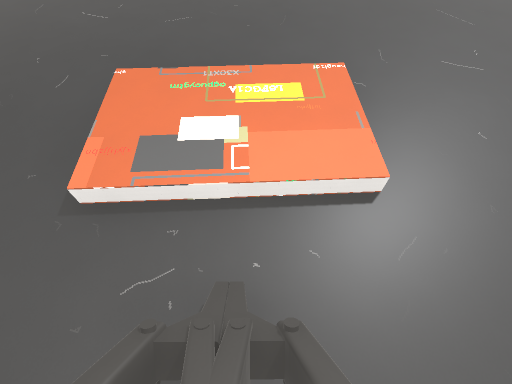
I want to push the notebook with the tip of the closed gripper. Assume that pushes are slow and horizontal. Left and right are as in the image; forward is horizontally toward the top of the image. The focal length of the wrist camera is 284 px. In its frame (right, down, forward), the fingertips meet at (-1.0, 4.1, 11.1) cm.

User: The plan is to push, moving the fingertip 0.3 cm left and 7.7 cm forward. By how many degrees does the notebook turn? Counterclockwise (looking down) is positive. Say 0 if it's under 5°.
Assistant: 0

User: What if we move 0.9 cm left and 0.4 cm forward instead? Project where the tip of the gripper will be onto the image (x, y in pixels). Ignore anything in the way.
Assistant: (207, 286)
